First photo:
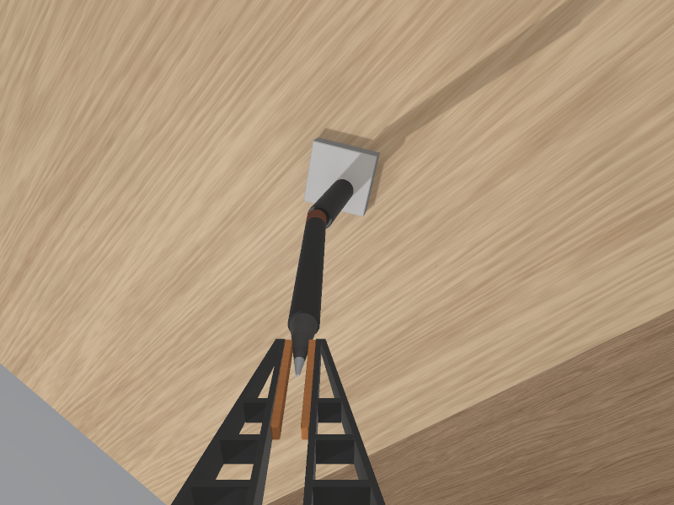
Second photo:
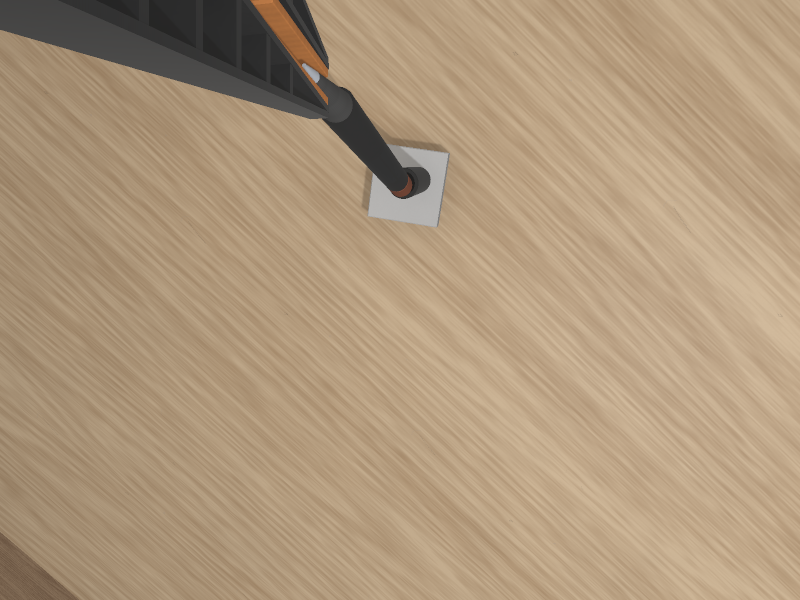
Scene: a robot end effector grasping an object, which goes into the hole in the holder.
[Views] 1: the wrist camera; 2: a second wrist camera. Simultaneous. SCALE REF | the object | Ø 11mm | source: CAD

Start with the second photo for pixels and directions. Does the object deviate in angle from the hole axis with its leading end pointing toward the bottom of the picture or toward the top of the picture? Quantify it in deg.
15 degrees down
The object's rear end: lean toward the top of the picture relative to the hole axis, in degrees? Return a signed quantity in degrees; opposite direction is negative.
+15
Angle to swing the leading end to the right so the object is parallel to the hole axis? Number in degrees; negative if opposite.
-1
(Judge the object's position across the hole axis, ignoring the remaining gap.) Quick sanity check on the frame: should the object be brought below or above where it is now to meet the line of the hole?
Above
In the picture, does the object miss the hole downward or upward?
It misses downward in the picture.
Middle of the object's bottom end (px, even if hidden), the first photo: (316, 218)
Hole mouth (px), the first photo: (319, 217)
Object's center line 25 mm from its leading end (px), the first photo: (314, 235)
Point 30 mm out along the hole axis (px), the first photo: (302, 238)
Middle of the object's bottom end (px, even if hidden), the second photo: (401, 185)
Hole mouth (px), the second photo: (403, 183)
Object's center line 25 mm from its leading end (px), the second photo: (391, 173)
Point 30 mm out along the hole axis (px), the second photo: (391, 185)
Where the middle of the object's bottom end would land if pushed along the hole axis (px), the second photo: (402, 185)
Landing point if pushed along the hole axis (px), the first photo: (318, 216)
